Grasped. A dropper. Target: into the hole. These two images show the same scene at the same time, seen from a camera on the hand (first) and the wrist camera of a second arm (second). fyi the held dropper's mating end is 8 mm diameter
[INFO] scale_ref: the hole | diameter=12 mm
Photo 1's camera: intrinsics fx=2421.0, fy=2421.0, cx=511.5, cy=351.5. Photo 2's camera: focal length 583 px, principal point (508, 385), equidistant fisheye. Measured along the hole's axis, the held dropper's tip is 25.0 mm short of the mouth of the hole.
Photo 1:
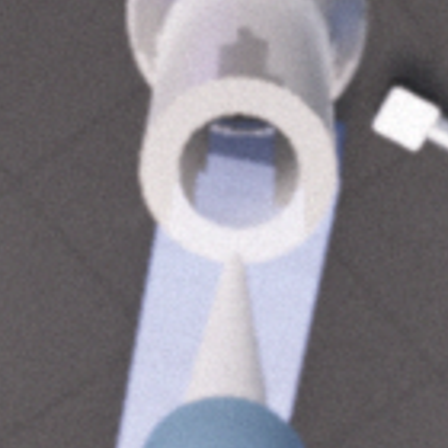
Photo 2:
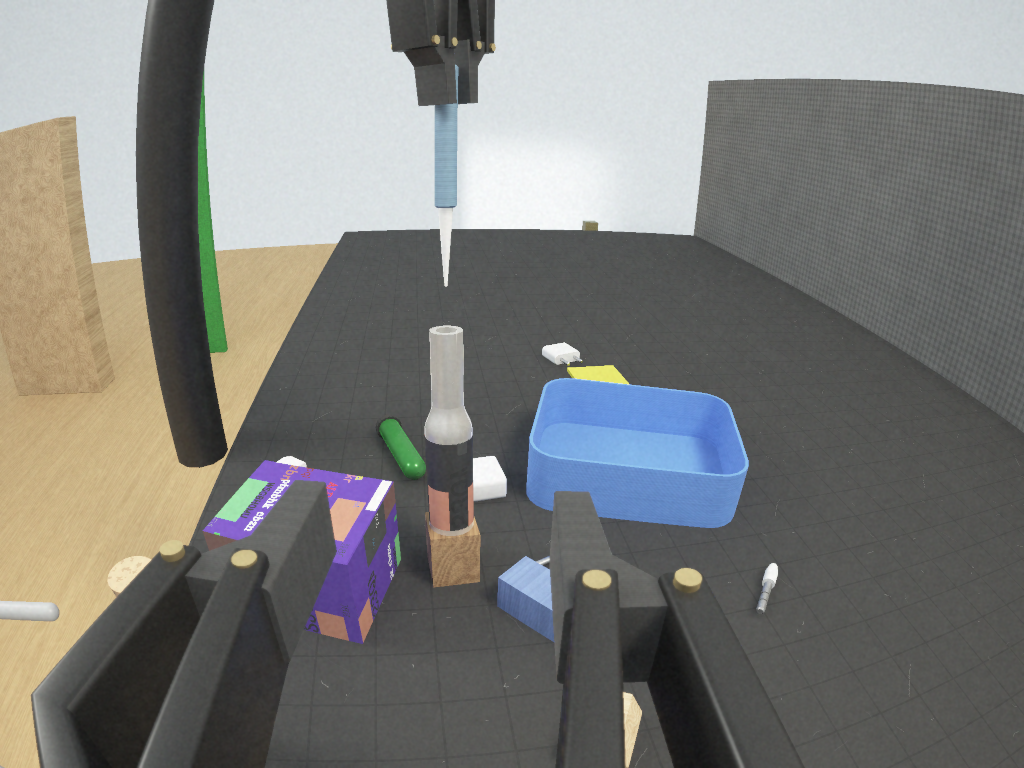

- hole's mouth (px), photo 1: (238, 171)
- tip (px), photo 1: (235, 260)
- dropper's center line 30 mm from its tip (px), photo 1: (227, 394)
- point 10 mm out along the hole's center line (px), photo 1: (237, 204)
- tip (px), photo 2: (445, 286)
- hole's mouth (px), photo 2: (446, 330)
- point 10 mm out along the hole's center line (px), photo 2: (446, 312)
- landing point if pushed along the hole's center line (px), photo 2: (446, 330)
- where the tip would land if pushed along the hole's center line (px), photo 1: (240, 172)

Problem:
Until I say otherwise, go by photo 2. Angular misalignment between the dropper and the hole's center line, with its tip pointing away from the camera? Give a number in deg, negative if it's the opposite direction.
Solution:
0

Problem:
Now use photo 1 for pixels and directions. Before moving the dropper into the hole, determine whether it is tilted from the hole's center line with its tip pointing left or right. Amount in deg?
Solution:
0°
